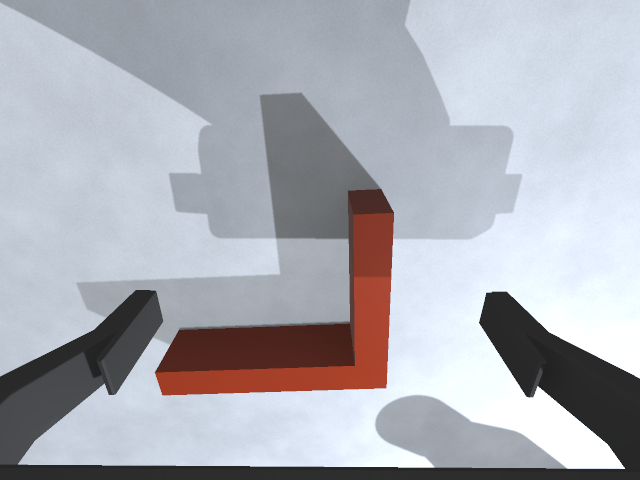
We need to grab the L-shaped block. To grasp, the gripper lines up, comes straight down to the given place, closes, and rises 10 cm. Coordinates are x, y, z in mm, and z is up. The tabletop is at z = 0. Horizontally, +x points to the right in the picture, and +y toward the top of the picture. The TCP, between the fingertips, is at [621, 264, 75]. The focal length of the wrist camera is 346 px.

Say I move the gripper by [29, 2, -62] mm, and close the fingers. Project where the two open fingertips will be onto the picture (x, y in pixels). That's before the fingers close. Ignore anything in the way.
[272, 228] and [489, 229]

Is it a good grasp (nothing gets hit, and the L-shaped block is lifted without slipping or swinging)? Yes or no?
Yes
